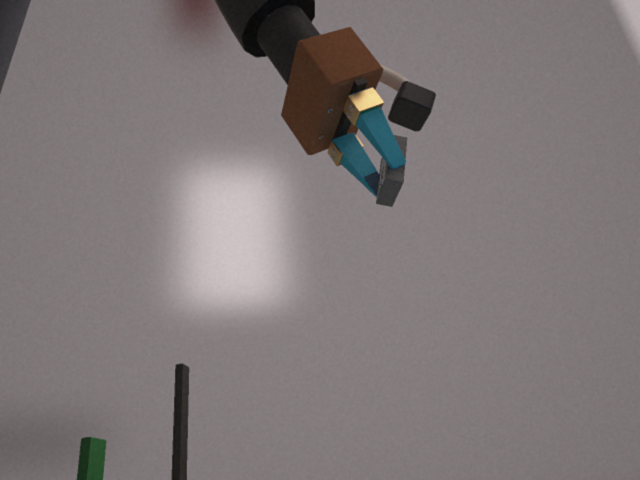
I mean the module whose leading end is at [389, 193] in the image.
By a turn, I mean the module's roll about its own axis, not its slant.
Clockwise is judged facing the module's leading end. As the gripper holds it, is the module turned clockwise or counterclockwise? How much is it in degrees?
5° counterclockwise

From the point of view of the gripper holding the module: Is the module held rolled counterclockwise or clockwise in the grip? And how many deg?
5° clockwise
